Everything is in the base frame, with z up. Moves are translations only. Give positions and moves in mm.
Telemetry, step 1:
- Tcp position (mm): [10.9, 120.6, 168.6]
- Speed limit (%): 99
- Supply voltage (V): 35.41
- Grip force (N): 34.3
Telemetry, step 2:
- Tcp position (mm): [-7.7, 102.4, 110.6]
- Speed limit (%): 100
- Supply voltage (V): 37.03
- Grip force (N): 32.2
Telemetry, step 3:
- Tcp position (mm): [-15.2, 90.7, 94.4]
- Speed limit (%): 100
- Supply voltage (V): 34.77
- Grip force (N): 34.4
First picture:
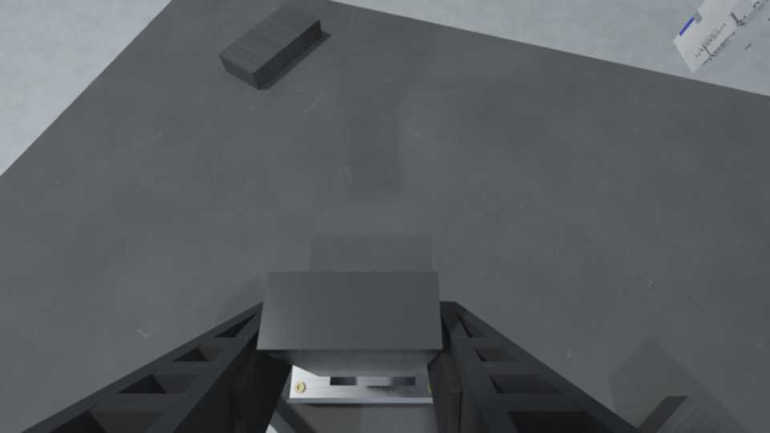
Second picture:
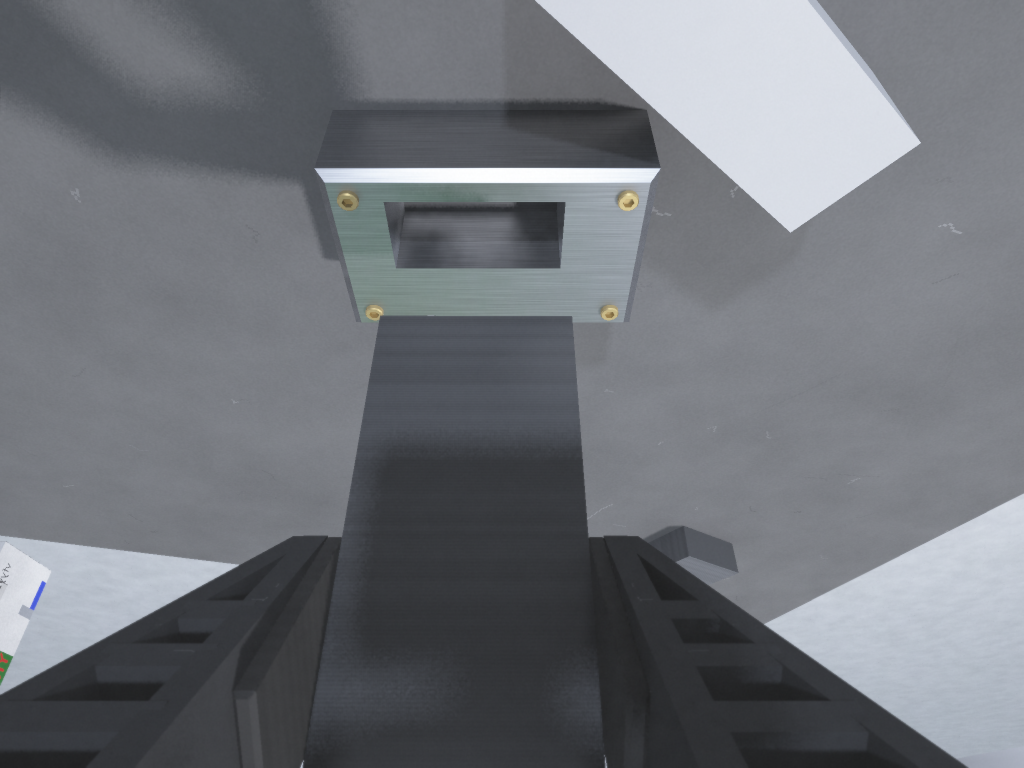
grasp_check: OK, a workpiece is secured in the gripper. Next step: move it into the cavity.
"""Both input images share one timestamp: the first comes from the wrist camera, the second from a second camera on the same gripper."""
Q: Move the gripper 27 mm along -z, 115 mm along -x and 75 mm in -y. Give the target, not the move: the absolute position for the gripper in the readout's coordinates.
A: [-130.2, 15.7, 67.4]
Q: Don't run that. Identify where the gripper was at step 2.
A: [-7.7, 102.4, 110.6]
